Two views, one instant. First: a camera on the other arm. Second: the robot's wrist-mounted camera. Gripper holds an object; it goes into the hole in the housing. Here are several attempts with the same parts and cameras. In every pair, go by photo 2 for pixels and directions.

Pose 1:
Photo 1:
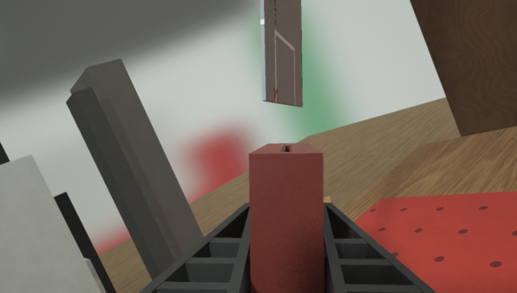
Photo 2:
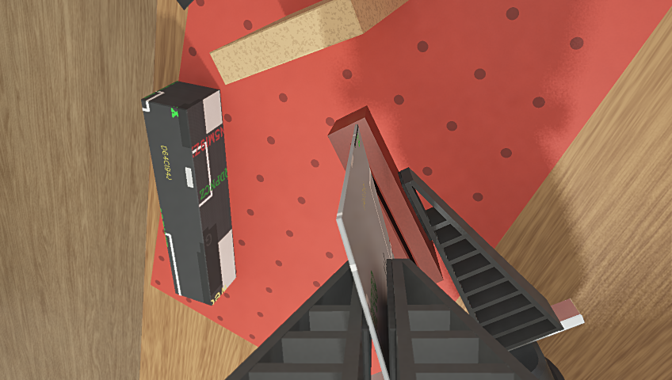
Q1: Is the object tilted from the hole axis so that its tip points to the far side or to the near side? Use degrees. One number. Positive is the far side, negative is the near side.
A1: -2

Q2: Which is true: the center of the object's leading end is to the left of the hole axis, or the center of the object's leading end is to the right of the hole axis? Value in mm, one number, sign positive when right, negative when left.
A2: -3.3

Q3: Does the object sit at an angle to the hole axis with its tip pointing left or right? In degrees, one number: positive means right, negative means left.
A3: 0

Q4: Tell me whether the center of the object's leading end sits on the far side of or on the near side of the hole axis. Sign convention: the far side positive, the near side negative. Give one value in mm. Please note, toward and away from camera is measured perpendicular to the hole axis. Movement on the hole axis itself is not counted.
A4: -7.3
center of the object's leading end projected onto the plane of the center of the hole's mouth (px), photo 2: x=377, y=191

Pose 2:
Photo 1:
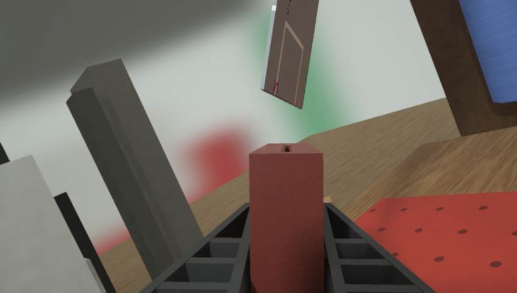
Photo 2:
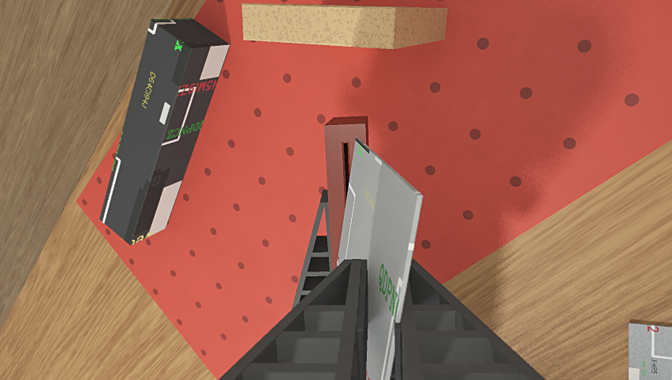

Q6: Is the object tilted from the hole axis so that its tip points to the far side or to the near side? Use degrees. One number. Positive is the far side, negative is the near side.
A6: 2

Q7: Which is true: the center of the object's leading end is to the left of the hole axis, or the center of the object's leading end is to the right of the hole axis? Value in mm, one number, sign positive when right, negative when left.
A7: -1.4

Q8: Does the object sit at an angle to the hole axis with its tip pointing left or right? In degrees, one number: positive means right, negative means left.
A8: -9

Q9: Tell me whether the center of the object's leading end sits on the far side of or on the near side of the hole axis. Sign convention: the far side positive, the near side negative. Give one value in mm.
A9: -3.8
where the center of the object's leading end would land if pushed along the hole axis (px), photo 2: x=347, y=207

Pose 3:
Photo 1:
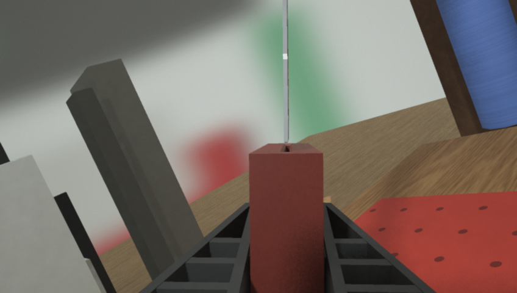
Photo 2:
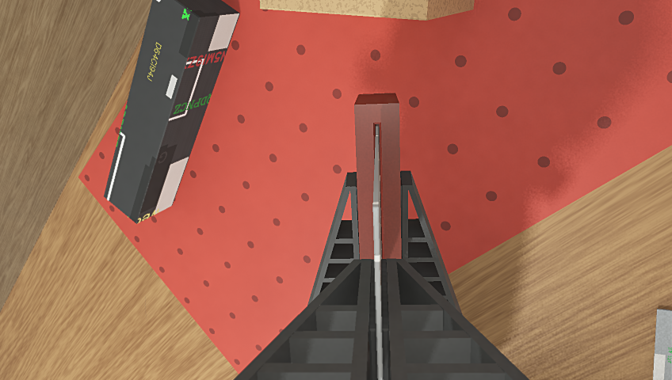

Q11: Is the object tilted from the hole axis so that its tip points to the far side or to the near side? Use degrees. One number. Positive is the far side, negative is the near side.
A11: 0

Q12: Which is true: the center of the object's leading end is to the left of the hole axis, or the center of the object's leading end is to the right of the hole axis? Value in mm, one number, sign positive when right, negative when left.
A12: 0.0

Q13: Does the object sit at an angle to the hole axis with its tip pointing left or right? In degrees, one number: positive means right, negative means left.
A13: 0

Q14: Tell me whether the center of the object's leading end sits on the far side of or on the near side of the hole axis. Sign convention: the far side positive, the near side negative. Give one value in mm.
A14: 0.1
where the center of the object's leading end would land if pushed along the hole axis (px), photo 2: x=379, y=204

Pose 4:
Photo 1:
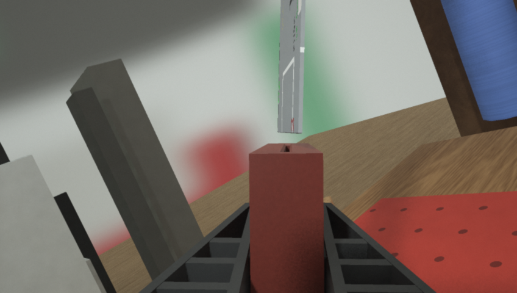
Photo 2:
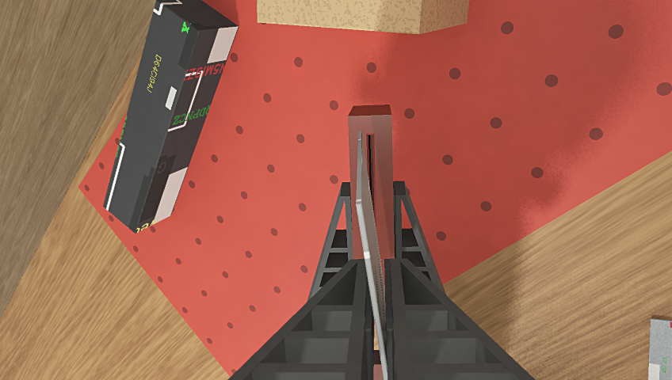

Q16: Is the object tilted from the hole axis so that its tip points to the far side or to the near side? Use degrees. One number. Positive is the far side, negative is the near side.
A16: 0

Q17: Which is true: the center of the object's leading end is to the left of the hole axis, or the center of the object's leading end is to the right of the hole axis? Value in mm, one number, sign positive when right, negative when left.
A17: -0.2

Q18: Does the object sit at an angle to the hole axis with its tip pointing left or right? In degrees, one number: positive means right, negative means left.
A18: -2

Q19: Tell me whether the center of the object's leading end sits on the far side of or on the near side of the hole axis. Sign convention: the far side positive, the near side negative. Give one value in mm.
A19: -2.5
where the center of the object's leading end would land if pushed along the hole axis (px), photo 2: x=372, y=206

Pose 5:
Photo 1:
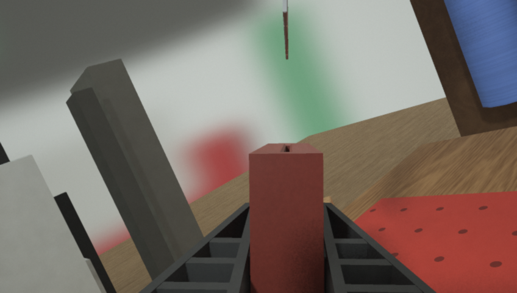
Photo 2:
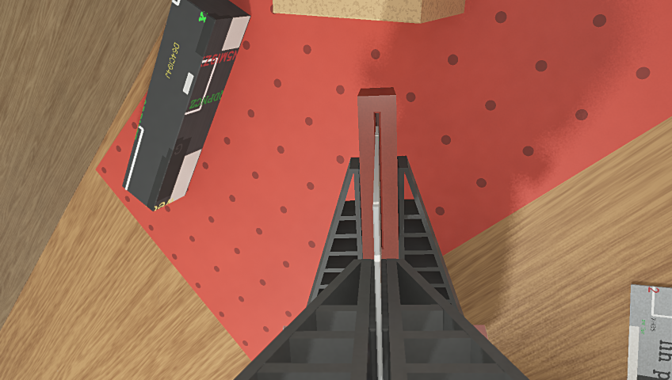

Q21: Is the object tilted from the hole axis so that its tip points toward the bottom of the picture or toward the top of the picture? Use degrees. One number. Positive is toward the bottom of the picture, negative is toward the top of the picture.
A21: 0

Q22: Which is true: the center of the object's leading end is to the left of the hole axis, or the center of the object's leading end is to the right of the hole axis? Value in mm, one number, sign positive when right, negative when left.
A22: 0.0

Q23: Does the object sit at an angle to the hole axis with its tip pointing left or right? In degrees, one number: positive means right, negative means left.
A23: 0

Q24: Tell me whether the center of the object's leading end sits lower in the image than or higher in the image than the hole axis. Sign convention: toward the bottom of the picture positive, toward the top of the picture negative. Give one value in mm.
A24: 0.2
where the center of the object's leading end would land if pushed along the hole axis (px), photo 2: x=378, y=183

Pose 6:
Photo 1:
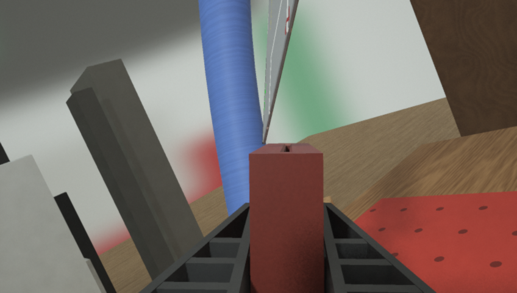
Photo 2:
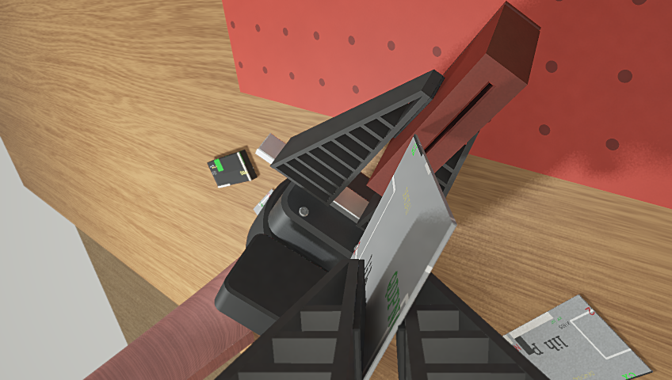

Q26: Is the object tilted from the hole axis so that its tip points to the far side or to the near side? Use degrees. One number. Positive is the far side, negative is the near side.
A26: 30

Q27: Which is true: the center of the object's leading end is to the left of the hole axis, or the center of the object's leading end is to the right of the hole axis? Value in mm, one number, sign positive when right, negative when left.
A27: -8.0

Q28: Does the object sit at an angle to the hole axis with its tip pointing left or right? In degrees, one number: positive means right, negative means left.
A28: -9

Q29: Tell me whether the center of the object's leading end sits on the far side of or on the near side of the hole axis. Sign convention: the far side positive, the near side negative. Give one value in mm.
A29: 22.7
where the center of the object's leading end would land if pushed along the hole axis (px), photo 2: x=391, y=179
